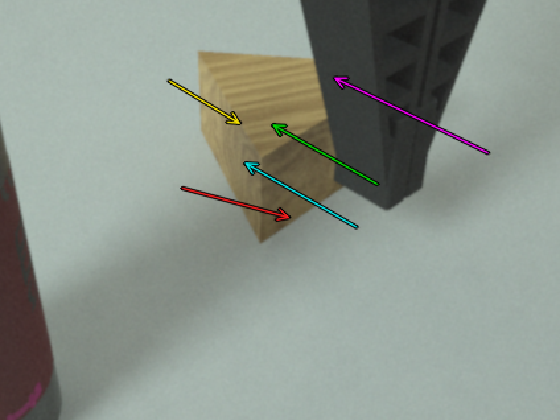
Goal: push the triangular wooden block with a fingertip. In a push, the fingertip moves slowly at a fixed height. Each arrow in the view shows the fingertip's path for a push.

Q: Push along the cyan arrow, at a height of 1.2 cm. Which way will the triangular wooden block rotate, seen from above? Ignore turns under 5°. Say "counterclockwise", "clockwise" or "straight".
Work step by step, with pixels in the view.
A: The push goes from (356, 226) to (246, 163).
In the view, it goes mostly left.
The center of mass is at (289, 130). Projected to the push's height, it's at (288, 142).
The push's line passes below the center of mass.
Pushing left, below the center of mass, turns it clockwise.
Answer: clockwise
